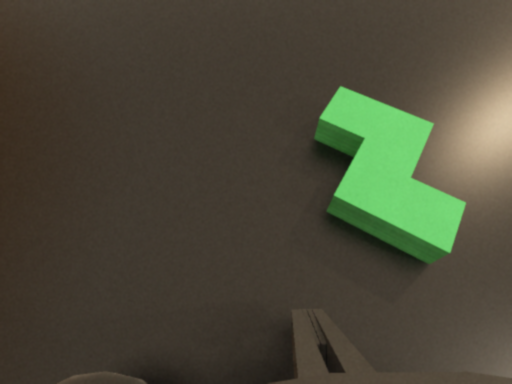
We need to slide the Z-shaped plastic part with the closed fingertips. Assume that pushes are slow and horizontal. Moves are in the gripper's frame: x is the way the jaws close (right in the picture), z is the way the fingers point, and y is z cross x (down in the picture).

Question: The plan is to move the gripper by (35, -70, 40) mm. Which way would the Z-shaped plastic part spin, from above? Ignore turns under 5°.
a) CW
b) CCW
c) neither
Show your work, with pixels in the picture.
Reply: The push goes from (306, 321) to (357, 160).
In the picture, it goes mostly up.
The center of mass is at (380, 166). Projected to the push's height, it's at (384, 161).
The push's line passes left of the center of mass.
Pushing up, left of the center of mass, turns it clockwise.
Answer: a
